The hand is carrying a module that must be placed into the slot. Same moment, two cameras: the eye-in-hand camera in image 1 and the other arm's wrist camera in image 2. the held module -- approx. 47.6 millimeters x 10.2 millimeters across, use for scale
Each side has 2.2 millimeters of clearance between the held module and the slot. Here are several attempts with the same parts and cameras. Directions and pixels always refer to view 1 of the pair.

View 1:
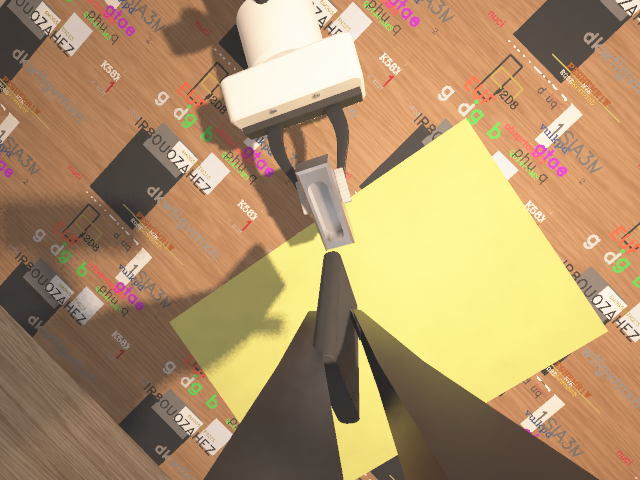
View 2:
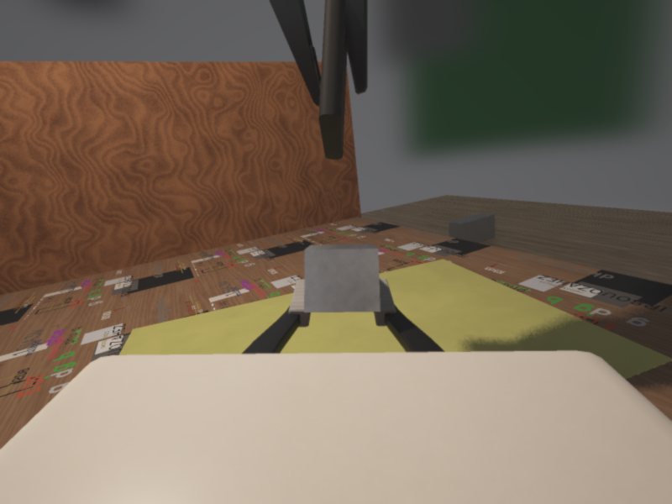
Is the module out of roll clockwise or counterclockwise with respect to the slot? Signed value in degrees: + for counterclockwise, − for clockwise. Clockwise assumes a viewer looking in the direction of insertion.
-1.5

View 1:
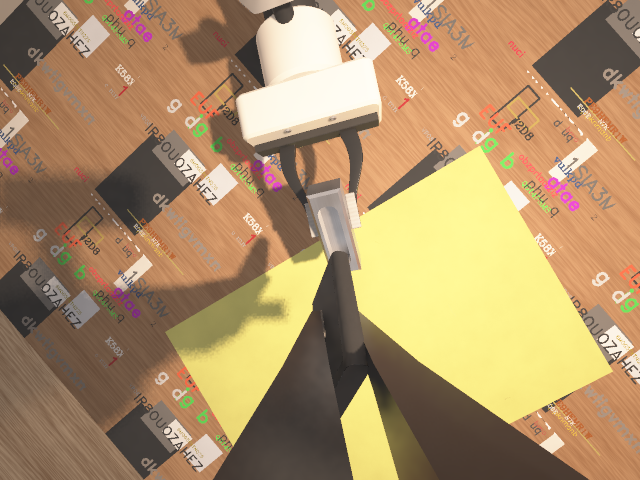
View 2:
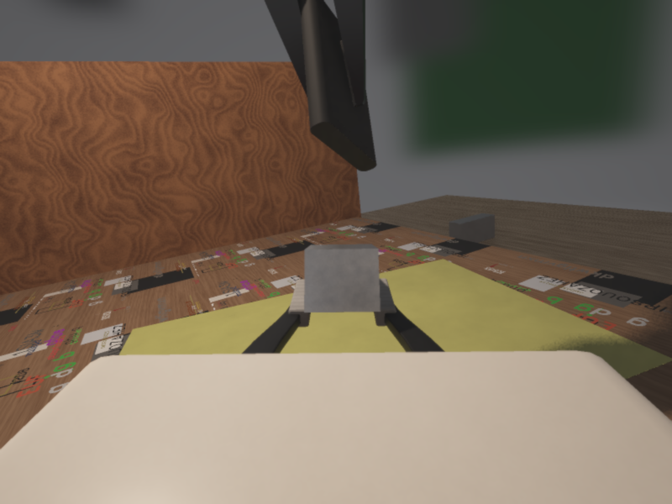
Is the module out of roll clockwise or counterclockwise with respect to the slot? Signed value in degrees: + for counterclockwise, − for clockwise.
-31.9

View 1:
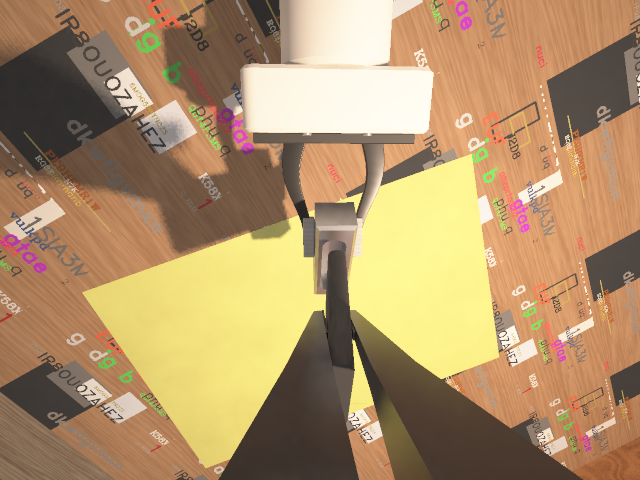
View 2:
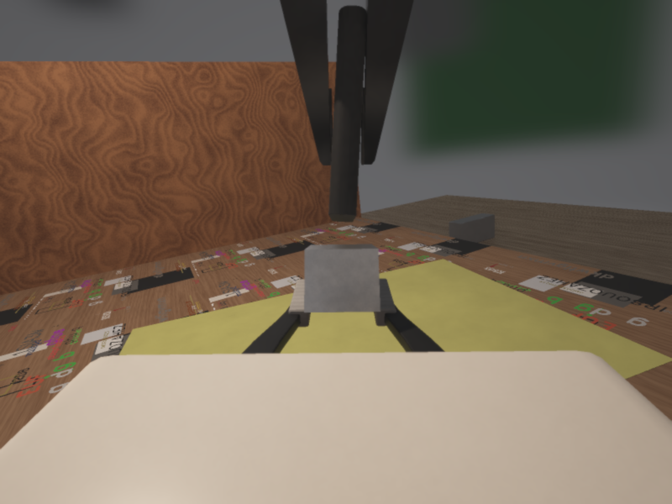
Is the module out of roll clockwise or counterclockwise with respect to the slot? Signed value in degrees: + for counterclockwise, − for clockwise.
0.2

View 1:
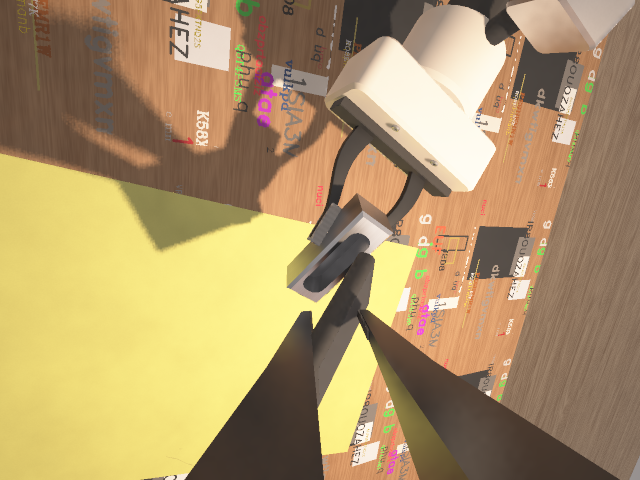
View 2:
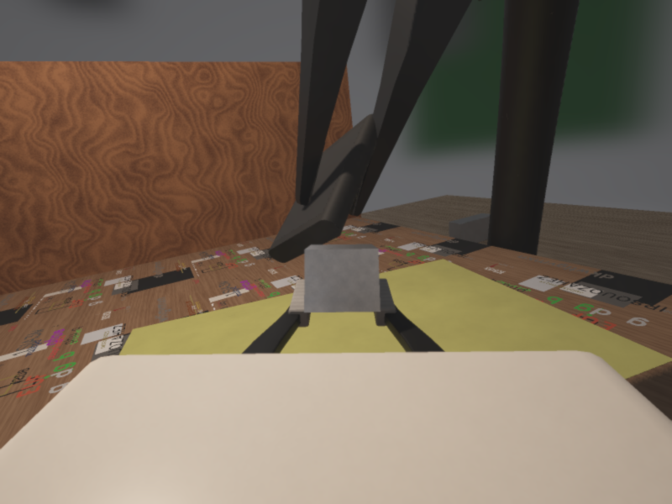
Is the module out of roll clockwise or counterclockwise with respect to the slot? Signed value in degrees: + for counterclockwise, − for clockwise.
38.1

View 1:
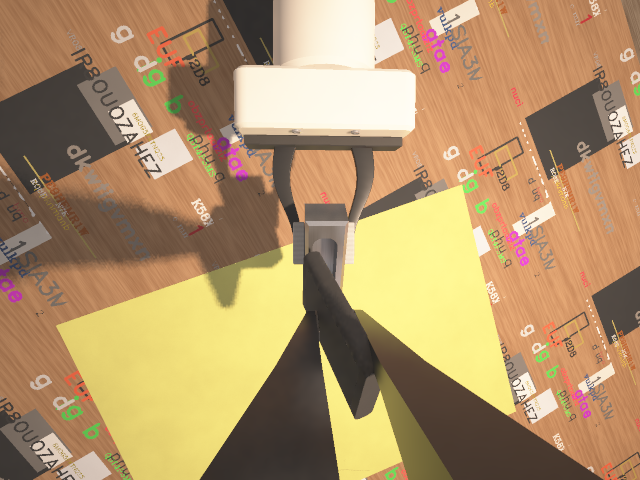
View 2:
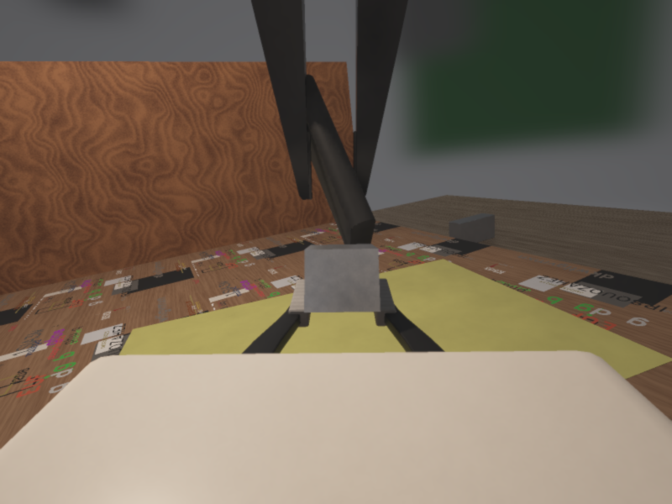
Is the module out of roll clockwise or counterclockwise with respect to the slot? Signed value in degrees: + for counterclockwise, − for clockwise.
0.7

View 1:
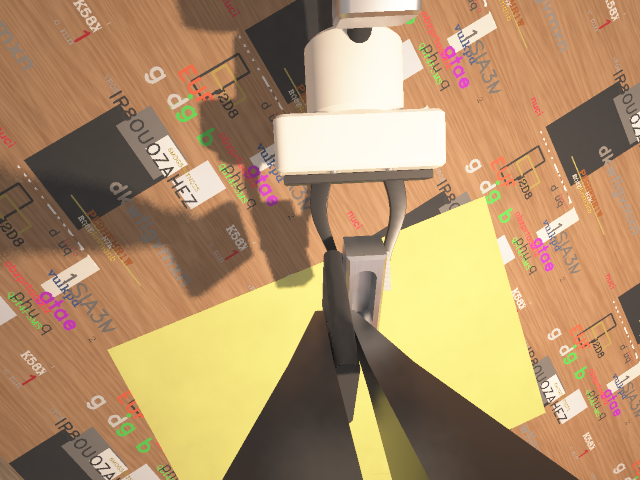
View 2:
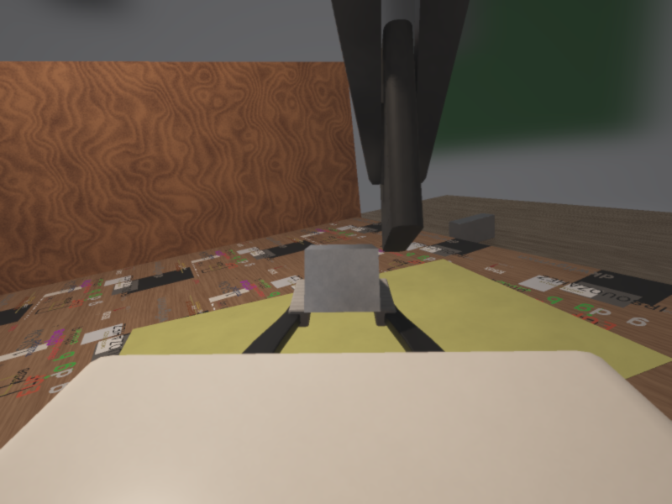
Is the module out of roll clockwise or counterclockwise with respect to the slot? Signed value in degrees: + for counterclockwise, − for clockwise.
-2.5
